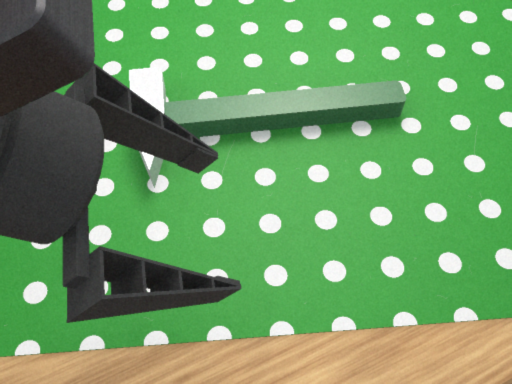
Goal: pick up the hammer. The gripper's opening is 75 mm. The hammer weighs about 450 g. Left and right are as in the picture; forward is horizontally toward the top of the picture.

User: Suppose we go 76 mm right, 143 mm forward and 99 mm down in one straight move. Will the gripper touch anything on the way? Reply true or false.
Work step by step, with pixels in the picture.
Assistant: Path of the gripper's tip: (217, 223) to (323, 128)
Height above the table: 96 mm to -3 mm
After 136 mm, a finger hits the hammer at (282, 113).
Answer: true
